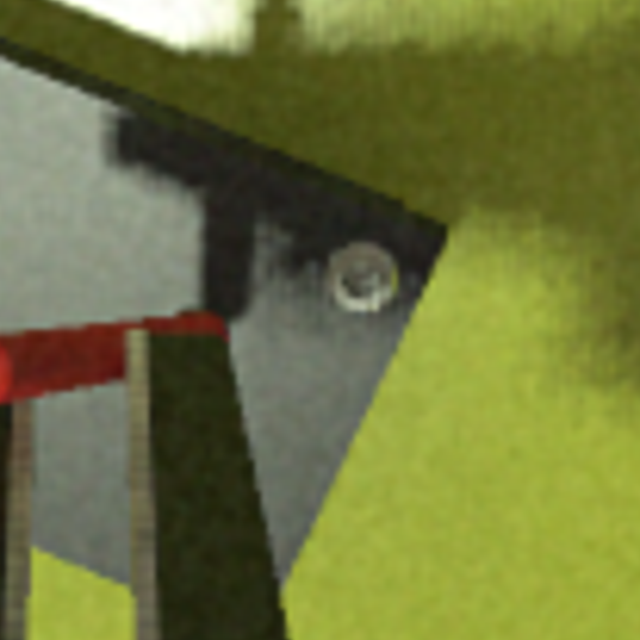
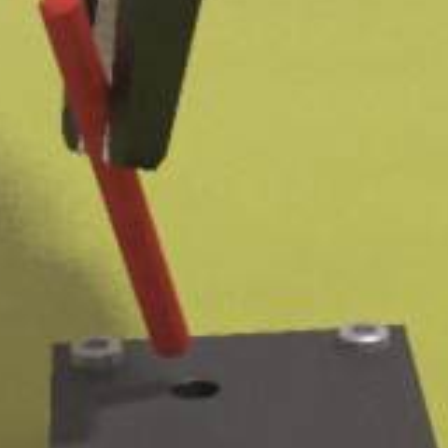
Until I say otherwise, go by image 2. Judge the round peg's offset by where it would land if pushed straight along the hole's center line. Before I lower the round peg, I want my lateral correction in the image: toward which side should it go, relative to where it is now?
The right.
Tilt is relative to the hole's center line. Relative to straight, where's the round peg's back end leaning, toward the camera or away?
It's leaning toward the camera.
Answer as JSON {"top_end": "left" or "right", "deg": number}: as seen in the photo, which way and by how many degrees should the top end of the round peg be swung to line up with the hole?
{"top_end": "right", "deg": 12}
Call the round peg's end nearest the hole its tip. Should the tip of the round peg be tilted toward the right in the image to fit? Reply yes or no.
no
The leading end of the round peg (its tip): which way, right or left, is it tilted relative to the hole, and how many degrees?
Right, 12°
